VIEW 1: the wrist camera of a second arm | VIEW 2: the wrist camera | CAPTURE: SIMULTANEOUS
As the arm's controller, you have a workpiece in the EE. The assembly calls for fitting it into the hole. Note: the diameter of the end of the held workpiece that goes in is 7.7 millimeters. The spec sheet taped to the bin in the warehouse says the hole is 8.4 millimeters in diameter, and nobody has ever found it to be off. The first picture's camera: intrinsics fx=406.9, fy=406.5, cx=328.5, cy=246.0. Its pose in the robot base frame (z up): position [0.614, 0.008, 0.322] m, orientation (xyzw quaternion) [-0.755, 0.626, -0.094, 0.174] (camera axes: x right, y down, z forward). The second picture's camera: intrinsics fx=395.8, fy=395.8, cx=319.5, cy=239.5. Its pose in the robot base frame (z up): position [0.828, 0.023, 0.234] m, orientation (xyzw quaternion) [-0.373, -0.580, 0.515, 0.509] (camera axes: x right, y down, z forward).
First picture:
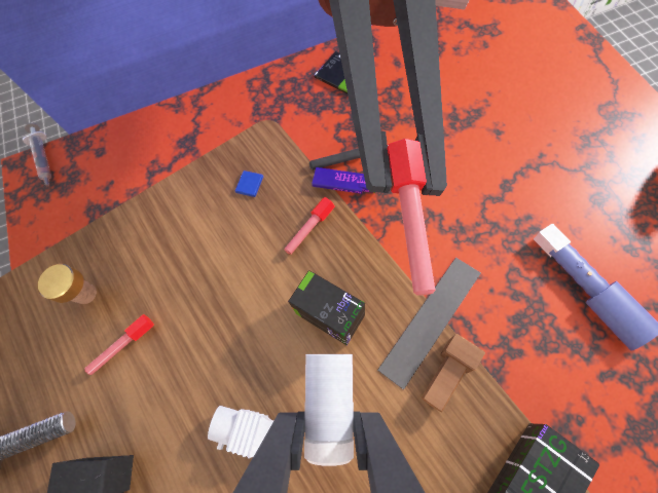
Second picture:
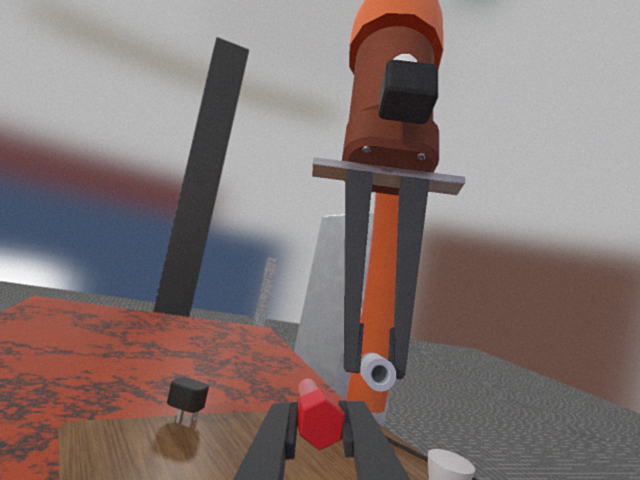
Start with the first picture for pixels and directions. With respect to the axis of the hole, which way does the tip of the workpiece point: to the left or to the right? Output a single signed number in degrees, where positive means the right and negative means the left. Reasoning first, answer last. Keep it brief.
Tip at [424, 294]
50 mm back along its center line: [405, 165]
If it were straight, that would be at [417, 165]
The difference has a component of 12.4 px to the left
At about 2.63 px/mm, that's 12.4 / 2.63 = 4.7 mm
Its rear end leans asin(4.7 / 50) = 5° that way, so its tip points to the right
Answer: 5

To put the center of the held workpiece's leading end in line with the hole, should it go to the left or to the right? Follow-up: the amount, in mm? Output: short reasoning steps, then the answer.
Tip at [424, 294], hole at [329, 354]
Gap along the axis ≈ 20.8 mm
Pushed straight in, it lands at [428, 354]
Its miss has a component of 99.3 px to the right
Scale that way ≈ 2.99 px/mm
Offset = 99.3 / 2.99 = 33.2 mm
Answer: 33.2 mm left

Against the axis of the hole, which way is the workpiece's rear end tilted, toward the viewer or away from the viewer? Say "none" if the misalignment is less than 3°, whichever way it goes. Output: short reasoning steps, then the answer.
Tip at [424, 294]
50 mm back along its center line: [405, 165]
If it were straight, that would be at [417, 165]
The difference has a component of 1.0 px toward the viewer
At about 1.14 px/mm, that's 1.0 / 1.14 = 0.9 mm
Its rear end leans asin(0.9 / 50) = 1° that way, so its tip points away from the viewer
Answer: none
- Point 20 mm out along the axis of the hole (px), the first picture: [329, 293]
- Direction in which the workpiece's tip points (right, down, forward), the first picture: [0.10, 0.97, -0.24]
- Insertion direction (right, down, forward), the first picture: [0.00, 0.97, -0.25]
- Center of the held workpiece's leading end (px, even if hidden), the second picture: [307, 387]
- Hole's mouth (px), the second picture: [380, 374]
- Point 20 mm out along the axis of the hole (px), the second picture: [387, 381]
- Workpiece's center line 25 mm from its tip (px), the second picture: [312, 400]
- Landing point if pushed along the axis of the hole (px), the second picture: [308, 380]

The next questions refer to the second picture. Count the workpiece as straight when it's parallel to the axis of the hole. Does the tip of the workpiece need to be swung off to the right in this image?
Yes.

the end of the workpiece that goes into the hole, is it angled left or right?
left

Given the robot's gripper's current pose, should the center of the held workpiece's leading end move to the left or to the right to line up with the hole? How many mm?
34.9 mm right

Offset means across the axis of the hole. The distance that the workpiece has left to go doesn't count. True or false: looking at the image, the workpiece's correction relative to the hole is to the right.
True

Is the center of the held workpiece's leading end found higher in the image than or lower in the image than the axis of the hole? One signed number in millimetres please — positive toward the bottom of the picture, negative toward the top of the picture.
2.4

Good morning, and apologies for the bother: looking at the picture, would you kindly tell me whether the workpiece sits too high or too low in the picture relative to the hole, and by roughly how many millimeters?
Too low, by 2.4 mm
